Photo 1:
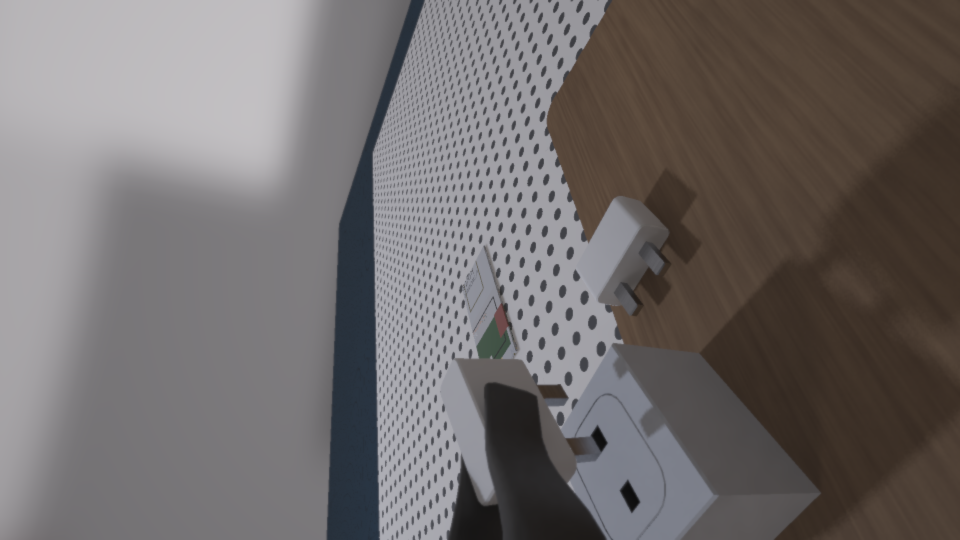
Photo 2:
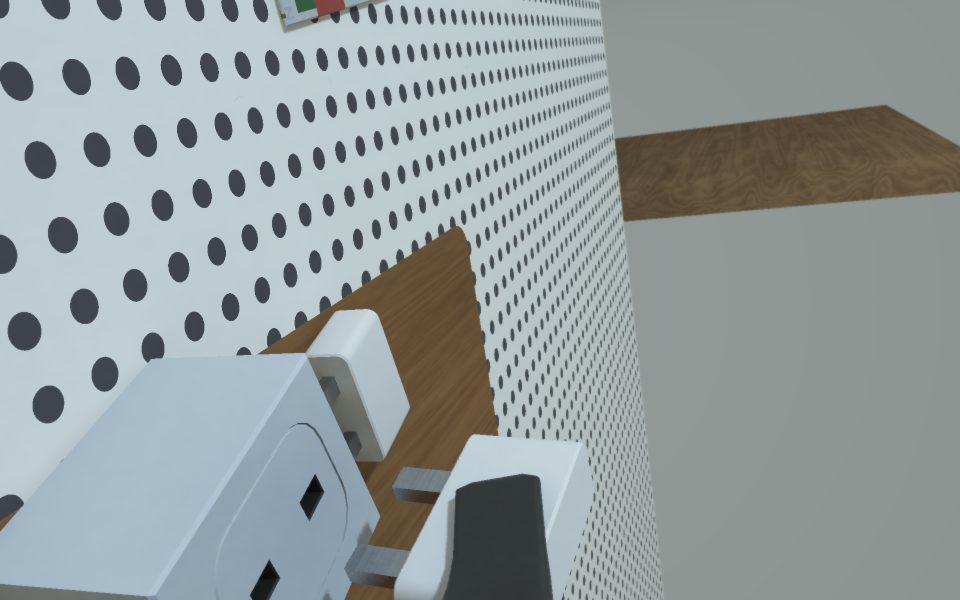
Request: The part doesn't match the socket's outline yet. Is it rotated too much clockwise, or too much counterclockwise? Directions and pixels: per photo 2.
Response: It's rotated too much clockwise.

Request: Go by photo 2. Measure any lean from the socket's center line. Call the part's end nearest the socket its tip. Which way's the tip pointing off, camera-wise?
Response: Away from the camera.

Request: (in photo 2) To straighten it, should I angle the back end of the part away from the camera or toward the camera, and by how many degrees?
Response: Away from the camera, 4 degrees

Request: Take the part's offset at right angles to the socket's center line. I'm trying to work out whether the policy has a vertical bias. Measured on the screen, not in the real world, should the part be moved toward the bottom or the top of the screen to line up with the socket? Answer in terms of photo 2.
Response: Bottom

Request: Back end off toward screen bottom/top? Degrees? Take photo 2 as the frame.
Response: Toward screen bottom, 4°

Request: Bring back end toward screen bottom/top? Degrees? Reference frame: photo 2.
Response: Toward screen top, 4°

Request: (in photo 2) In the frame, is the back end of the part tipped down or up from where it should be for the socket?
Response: down

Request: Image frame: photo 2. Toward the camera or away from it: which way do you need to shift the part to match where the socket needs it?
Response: Toward
